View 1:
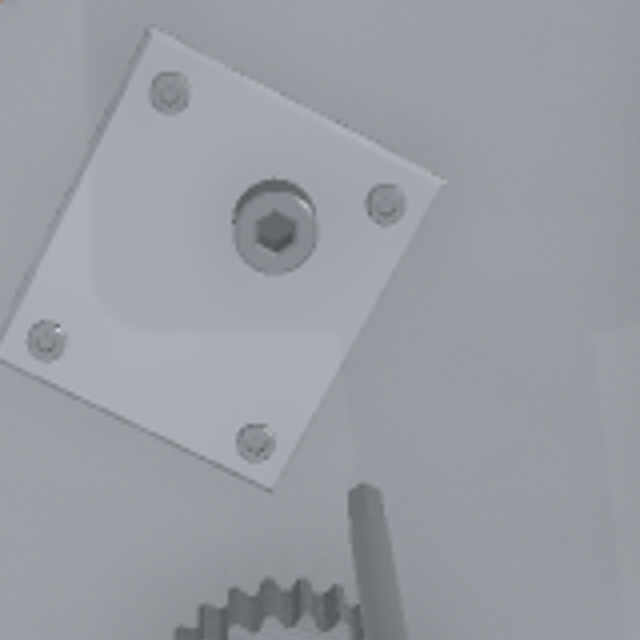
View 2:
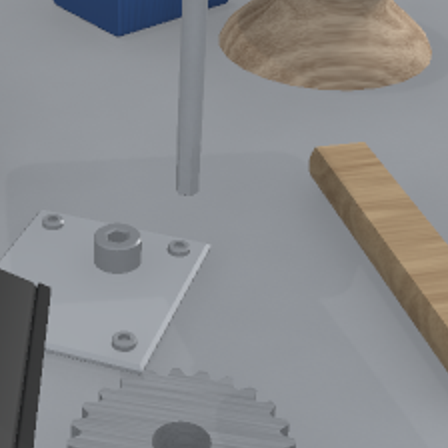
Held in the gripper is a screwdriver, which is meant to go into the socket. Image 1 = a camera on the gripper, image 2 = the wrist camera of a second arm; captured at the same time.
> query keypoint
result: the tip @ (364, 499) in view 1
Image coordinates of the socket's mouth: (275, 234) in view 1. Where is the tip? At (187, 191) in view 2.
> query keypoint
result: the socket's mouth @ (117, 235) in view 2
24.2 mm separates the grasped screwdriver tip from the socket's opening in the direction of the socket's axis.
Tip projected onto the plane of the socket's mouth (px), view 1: (352, 426)
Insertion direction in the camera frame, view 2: [-0.01, 0.86, 0.51]
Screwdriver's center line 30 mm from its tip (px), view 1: (381, 607)

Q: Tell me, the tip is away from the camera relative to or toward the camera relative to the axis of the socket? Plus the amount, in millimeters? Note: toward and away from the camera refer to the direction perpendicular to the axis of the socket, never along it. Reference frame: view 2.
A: Toward, 21.9 mm

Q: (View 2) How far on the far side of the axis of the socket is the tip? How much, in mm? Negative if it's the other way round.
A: -21.9
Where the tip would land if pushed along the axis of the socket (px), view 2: (182, 300)
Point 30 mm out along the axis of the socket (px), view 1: (283, 309)

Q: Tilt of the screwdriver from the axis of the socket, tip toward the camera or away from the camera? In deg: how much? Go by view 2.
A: 0°

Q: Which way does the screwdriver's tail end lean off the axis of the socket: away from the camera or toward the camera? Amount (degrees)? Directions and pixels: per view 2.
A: 0°
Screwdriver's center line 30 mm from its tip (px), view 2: (193, 36)

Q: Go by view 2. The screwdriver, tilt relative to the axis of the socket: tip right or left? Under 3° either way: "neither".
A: neither
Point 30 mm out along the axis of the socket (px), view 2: (118, 104)

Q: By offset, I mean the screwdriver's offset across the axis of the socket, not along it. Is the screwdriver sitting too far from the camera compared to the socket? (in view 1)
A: Yes

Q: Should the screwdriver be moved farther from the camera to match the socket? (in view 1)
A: No

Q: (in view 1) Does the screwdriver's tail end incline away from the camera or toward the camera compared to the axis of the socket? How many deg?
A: 0°
